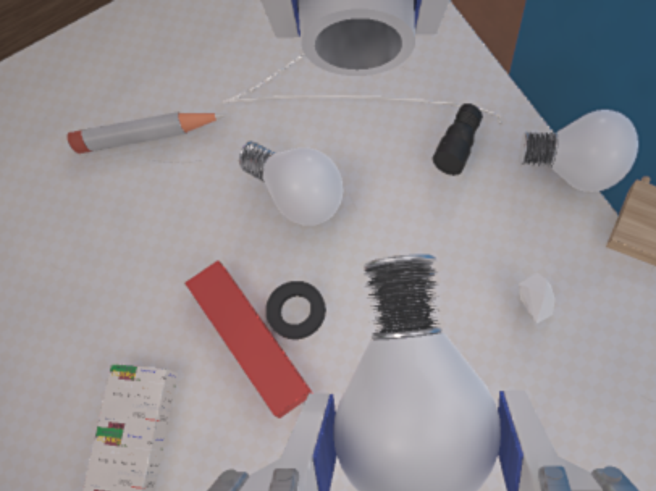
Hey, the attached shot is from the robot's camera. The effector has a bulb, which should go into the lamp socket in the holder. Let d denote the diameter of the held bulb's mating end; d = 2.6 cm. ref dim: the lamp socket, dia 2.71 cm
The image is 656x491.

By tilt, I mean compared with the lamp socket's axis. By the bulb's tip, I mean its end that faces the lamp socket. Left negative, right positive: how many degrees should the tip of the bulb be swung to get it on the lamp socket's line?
3°

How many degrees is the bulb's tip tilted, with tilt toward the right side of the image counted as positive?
-3°

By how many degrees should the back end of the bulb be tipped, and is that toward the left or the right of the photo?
3°, toward the left.

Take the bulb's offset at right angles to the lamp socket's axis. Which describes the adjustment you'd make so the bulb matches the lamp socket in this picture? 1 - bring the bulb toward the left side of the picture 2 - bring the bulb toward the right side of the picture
1

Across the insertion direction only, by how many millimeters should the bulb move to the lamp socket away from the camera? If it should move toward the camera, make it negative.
-5.7 mm

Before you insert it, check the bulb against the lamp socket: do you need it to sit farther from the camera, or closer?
Closer
